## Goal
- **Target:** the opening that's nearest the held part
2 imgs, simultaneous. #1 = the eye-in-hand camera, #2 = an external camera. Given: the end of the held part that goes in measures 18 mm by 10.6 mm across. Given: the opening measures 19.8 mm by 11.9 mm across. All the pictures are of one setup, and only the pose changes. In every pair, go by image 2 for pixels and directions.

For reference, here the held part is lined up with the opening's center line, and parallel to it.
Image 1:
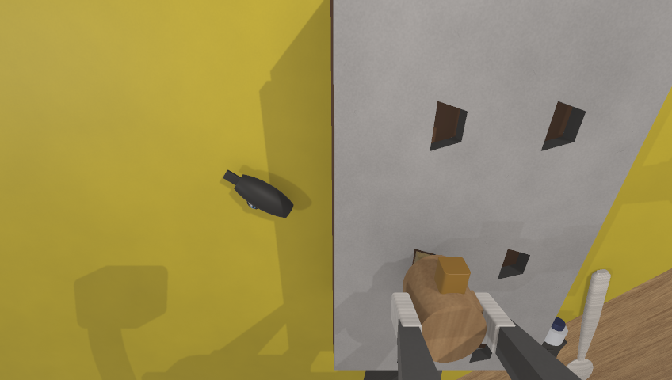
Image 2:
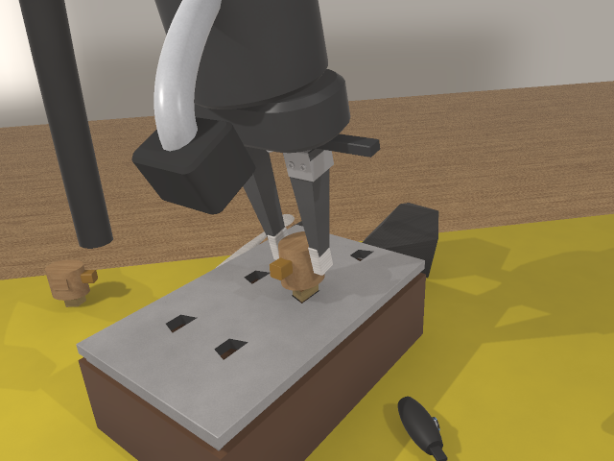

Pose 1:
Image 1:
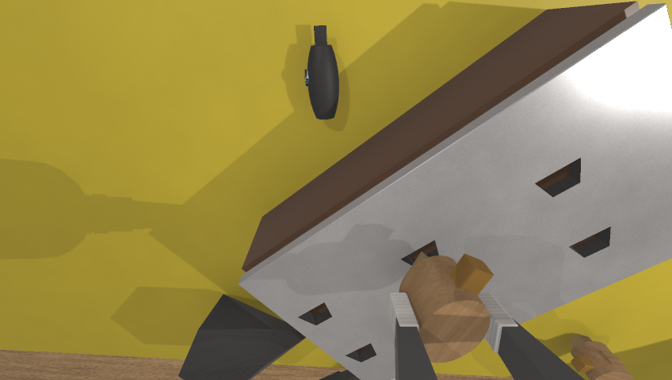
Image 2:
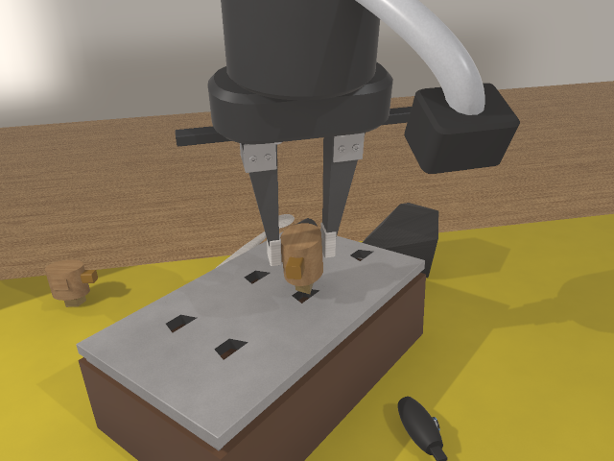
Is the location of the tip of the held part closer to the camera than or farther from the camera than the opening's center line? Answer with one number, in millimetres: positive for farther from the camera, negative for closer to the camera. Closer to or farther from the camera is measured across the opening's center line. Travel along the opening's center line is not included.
3.9
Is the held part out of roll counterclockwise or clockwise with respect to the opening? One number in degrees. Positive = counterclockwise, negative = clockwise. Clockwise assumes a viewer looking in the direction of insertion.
27

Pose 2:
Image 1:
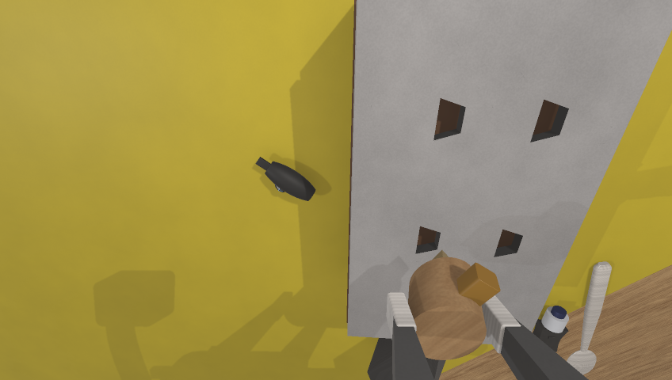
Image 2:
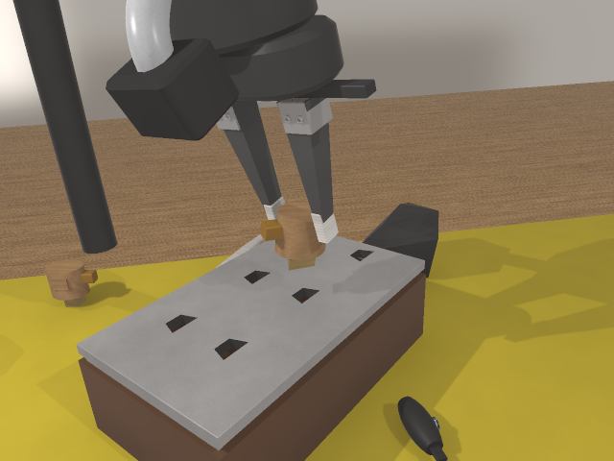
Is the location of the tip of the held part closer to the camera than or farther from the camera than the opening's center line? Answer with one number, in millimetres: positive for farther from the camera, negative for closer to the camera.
-2.8
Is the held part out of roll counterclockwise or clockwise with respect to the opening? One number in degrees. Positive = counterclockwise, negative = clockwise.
-28
